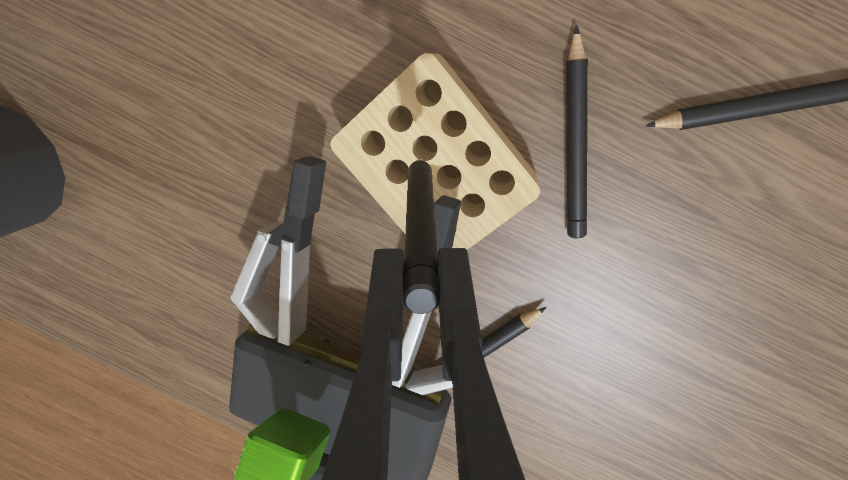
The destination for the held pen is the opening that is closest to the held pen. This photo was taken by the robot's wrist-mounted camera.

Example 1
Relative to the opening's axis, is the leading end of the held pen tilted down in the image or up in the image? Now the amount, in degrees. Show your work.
Leading end at (419, 158)
50 mm back along its center line: (420, 206)
If it were straight, that would be at (397, 183)
The difference has a component of 22.8 px down in the image
At about 2.59 px/mm, that's 22.8 / 2.59 = 8.8 mm
Its back end leans asin(8.8 / 50) = 10° that way, so its leading end points up in the image
Final answer: 10° up

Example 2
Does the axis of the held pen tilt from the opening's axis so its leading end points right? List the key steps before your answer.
Leading end at (419, 158)
50 mm back along its center line: (420, 206)
If it were straight, that would be at (397, 183)
The difference has a component of 22.1 px right
At about 2.63 px/mm, that's 22.1 / 2.63 = 8.4 mm
Its back end leans asin(8.4 / 50) = 10° that way, so its leading end points left
Final answer: no

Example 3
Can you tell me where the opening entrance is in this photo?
(424, 148)

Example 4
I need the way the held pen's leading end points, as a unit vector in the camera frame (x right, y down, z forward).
[-0.01, -0.50, 0.86]

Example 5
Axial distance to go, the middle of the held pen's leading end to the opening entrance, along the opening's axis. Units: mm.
Unclear when looking along the axis: roughly 3 to 30 mm. A look from the side would help.

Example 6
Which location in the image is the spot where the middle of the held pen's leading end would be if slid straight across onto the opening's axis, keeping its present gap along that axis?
(416, 156)

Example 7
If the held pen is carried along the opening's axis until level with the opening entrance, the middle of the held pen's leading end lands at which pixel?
(427, 149)
